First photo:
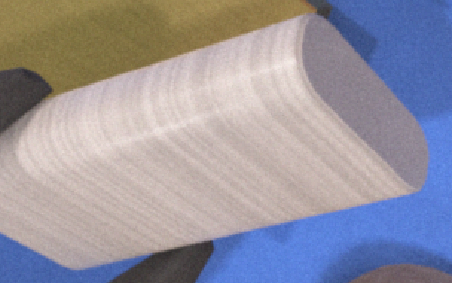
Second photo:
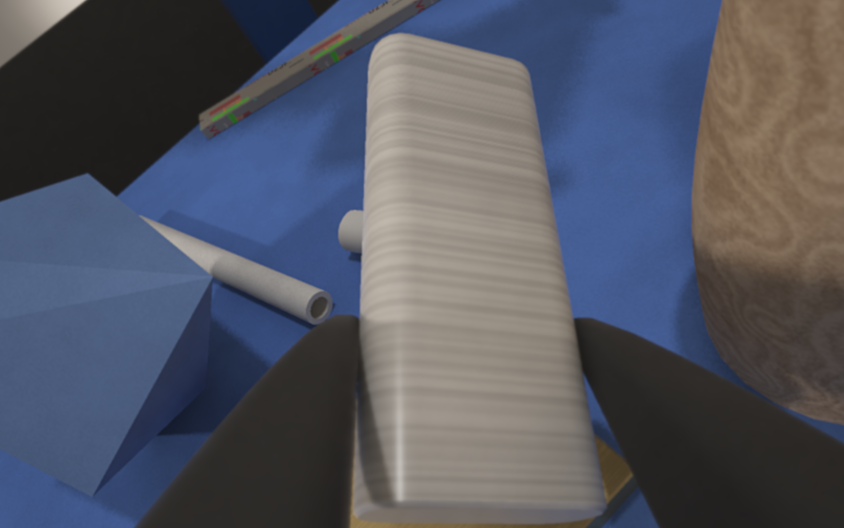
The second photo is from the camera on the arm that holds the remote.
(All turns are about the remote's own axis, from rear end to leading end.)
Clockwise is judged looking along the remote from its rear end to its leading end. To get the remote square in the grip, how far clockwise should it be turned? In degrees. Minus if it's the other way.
-11.8
